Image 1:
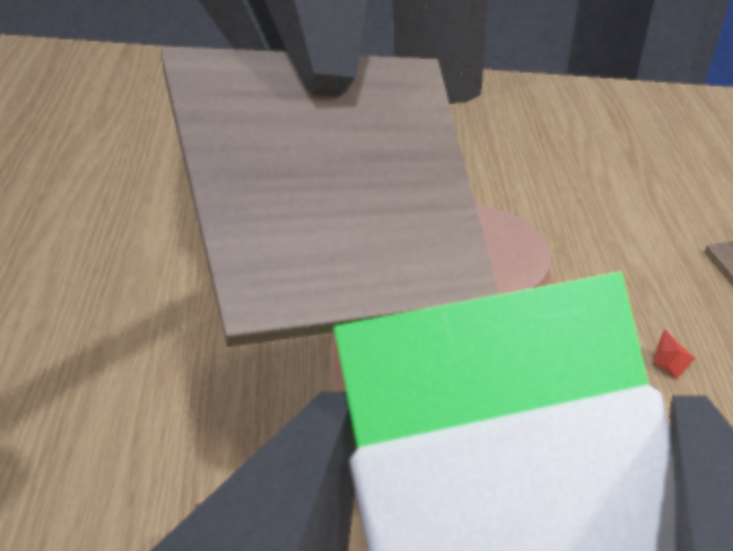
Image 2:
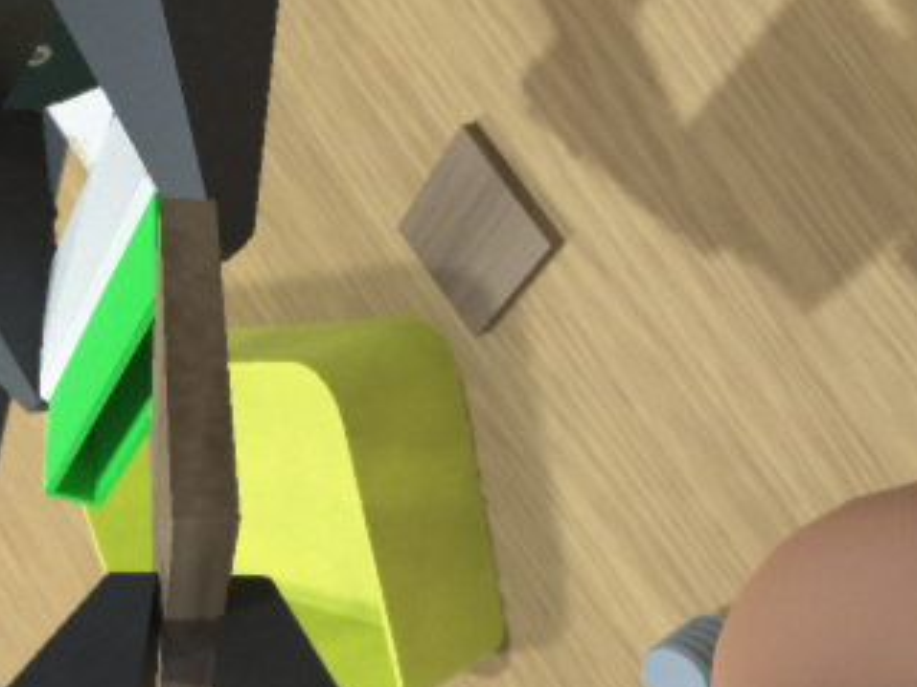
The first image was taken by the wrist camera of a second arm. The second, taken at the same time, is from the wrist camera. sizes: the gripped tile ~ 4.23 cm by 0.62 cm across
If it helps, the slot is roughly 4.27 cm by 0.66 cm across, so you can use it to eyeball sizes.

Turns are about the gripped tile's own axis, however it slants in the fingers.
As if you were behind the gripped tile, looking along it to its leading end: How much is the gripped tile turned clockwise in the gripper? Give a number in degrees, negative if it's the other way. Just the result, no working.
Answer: 7.2
